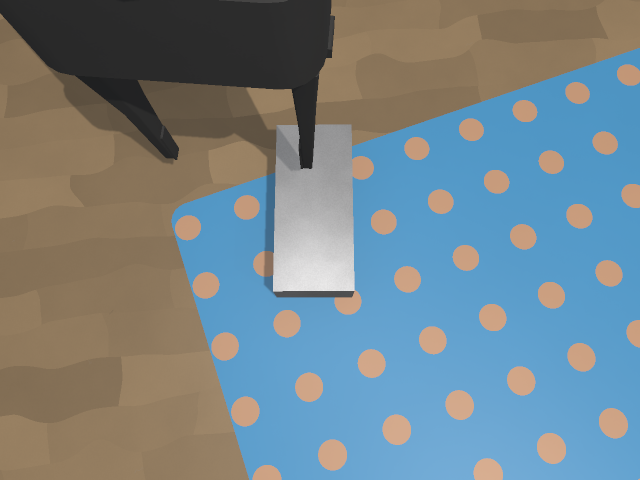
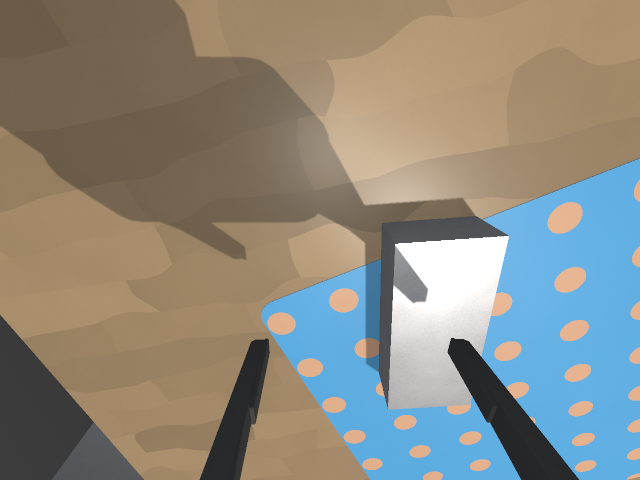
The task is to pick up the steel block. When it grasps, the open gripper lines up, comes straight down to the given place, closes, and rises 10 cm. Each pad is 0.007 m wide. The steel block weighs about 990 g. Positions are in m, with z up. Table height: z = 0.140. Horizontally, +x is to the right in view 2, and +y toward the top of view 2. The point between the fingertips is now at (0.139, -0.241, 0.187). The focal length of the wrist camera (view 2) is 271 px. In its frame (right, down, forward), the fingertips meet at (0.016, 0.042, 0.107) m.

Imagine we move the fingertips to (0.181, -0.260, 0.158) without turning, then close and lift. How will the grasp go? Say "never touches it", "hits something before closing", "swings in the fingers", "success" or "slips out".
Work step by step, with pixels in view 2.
Open fingertips: (362, 328) and (497, 328)
Their height above the table: 0.018 m
Way in: clear.
The fingers overlap it by 0.007 m from their tips.
Width at the pads: 0.047 m
Once gripped, the pads press on it about 5° from head-on.
Weight: about 990 g
Center of mass: (428, 319), 0.001 m horizontally from the middle of where it's gripped
The pads can hold that.
Answer: success

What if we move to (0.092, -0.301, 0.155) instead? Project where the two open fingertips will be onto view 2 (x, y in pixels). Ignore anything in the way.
(206, 380) and (326, 380)

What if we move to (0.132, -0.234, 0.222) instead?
(223, 422) and (486, 420)
